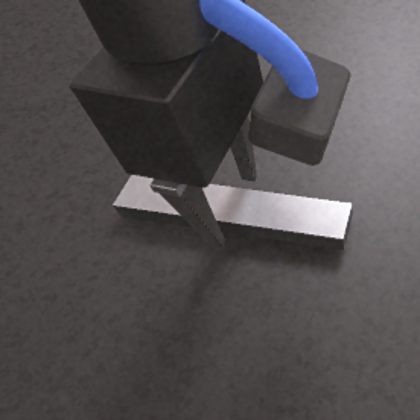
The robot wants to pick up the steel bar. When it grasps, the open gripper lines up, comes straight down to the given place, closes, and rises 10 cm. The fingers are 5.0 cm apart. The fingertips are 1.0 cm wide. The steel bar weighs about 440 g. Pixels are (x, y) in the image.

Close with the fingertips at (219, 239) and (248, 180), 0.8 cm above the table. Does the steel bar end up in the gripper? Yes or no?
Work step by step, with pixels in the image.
Way in: clear.
The fingers overlap it by 0.5 cm from their tips.
Width at the pads: 2.8 cm
Once gripped, the pads press on it head-on.
Weight: about 440 g
Center of mass: (235, 210), 0.1 cm horizontally from the middle of where it's gripped
The pads can hold that.
Answer: Yes
